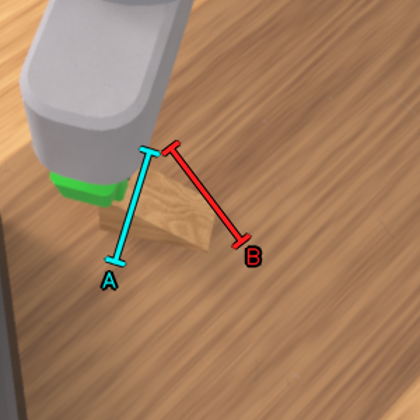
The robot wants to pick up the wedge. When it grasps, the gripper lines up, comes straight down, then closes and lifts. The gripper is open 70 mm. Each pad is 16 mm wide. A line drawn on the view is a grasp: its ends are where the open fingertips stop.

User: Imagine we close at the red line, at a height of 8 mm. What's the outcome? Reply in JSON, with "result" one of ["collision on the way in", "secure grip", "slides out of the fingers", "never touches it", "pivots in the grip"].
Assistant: {"result": "slides out of the fingers"}
